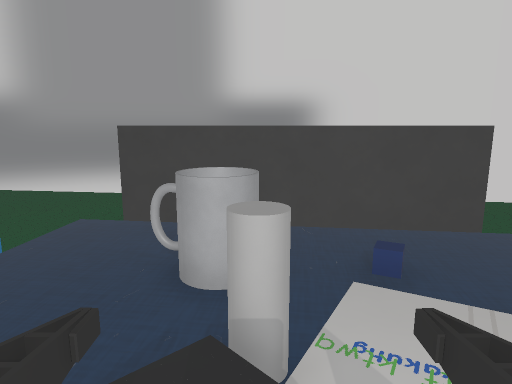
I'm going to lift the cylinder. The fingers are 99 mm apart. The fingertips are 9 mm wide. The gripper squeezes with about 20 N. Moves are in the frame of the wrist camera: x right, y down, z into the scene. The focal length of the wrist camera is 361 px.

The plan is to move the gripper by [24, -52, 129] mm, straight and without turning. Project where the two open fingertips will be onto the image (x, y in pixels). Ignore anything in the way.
[218, 175] and [366, 175]

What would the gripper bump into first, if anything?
Nothing
